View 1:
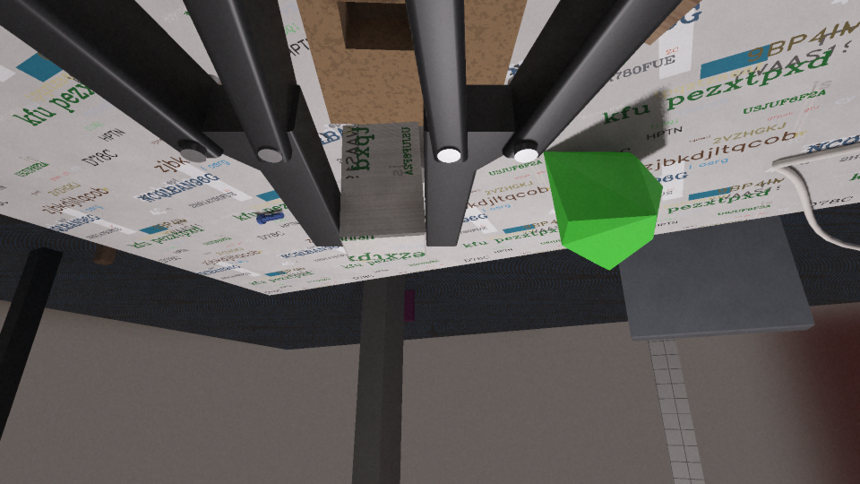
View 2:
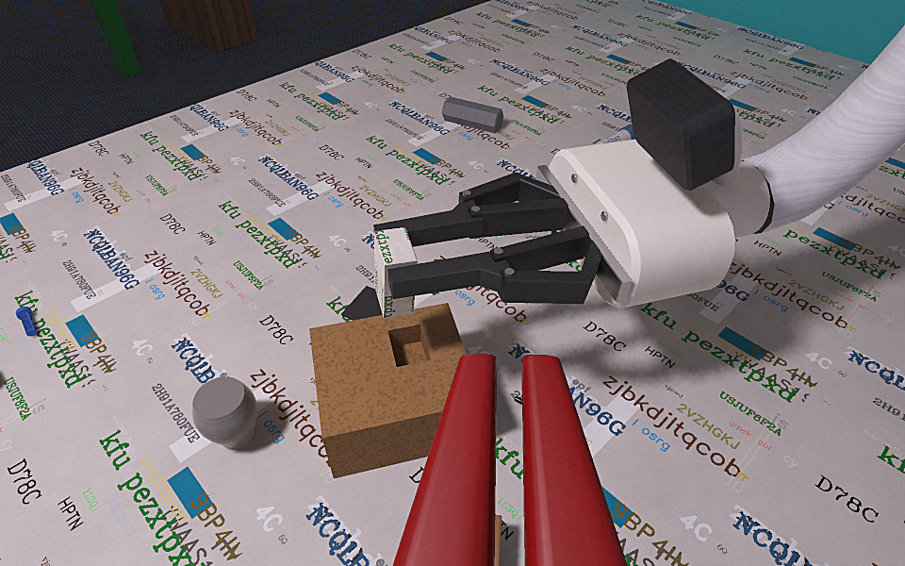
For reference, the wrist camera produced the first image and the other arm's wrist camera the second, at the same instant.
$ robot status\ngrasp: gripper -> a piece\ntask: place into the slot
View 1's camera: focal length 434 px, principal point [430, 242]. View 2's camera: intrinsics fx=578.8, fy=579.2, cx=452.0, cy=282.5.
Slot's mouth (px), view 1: [381, 27]
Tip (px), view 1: [382, 138]
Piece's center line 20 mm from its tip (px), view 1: [384, 188]
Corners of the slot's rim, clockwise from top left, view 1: [336, 1], [421, 4], [420, 51], [345, 48]
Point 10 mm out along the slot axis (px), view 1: [380, 49]
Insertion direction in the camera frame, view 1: [0.00, -0.93, 0.37]
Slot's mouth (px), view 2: [408, 345]
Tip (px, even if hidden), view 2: [393, 300]
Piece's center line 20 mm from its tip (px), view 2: [394, 274]
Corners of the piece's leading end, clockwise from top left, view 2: [375, 286], [401, 282], [412, 314], [384, 318]
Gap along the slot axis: 42 mm
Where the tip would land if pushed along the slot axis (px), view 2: [398, 349]
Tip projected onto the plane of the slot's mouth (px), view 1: [387, 43]
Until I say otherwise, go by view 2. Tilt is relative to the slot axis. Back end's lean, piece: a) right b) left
a
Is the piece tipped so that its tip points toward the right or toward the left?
Its tip points toward the left.
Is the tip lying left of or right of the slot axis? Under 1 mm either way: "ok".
Left
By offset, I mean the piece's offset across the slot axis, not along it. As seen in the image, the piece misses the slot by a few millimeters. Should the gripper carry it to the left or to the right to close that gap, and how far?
To the right, 7 mm
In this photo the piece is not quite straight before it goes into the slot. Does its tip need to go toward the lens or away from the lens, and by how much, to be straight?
Toward the lens, 3°
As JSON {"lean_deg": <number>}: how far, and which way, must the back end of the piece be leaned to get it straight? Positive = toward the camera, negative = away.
{"lean_deg": -3}
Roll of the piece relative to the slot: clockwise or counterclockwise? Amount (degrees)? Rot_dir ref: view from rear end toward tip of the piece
2 deg counterclockwise
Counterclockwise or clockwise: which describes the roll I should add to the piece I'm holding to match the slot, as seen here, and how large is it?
Clockwise, 2°.
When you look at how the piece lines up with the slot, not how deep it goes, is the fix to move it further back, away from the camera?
Yes
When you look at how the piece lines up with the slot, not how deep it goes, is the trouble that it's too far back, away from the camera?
No
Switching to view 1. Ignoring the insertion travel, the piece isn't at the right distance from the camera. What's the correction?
Bring it closer to the camera.
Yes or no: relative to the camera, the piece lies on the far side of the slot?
Yes
